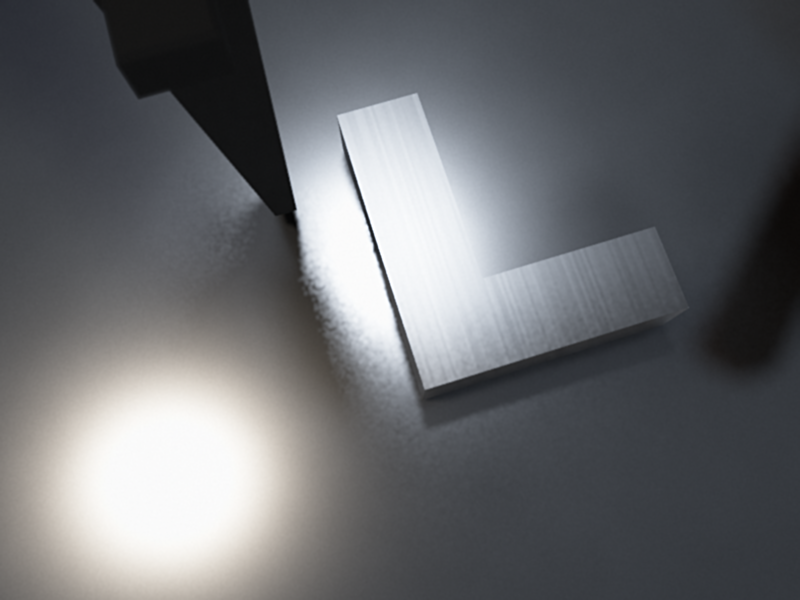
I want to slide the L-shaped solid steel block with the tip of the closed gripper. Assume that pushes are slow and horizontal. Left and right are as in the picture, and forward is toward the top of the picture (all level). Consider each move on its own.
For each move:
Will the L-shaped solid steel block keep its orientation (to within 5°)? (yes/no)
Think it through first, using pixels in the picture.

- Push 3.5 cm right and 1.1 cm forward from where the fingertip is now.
Center of mass: [478, 267]
Path: [280, 193] to [419, 154]
Looking along the push, its line passes 3.4 cm left of the center of mass.
Pushing on the left turns it clockwise.
Answer: no

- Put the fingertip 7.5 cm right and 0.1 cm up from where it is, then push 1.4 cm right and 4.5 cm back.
Center of mass: [478, 267]
Path: [576, 190] to [647, 365]
Looking along the push, its line passes 3.1 cm left of the center of mass.
Pushing on the left turns it clockwise.
Answer: no

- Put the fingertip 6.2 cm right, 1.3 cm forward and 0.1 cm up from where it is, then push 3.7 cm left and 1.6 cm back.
Center of mass: [478, 267]
Path: [523, 144] to [379, 203]
Looking along the push, its line passes 2.6 cm right of the center of mass.
Pushing on the right turns it counterclockwise.
Answer: no
